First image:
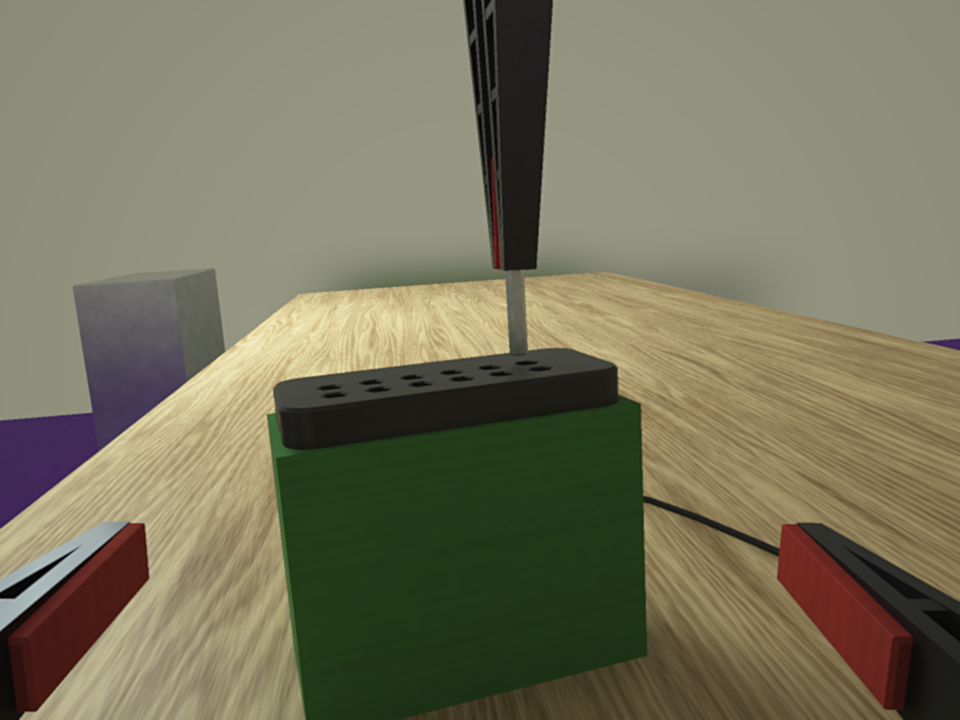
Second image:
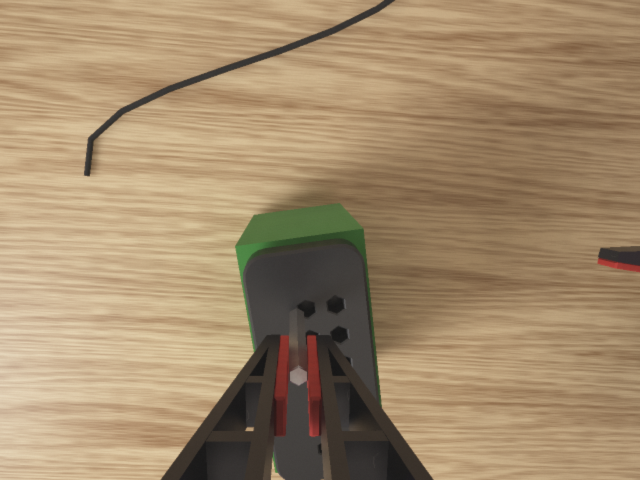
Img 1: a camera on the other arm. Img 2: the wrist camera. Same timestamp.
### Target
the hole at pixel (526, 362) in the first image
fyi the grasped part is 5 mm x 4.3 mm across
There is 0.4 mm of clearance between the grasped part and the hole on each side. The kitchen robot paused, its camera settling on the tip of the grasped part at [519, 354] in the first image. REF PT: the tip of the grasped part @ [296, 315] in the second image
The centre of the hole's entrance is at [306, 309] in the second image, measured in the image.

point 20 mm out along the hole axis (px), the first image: [522, 285]
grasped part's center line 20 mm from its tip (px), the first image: [514, 277]
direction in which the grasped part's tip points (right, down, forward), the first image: [0.06, 0.98, 0.18]
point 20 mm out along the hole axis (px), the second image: [309, 338]
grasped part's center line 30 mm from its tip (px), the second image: [298, 364]
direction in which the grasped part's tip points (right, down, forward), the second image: [-0.03, -0.23, 0.97]
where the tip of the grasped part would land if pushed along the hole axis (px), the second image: [296, 312]
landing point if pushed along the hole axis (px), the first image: [519, 361]
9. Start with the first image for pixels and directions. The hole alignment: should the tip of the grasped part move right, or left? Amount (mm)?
right, 1.8 mm
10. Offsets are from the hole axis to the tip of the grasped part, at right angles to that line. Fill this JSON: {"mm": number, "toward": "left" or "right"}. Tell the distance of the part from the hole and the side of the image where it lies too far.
{"mm": 1.8, "toward": "left"}
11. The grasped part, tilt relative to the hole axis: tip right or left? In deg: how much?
0.0 deg
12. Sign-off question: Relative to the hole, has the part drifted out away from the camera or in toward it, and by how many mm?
Out away from the camera, 2.9 mm
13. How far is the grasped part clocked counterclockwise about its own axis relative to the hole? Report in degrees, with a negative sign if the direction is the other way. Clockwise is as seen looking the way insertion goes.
-8.2
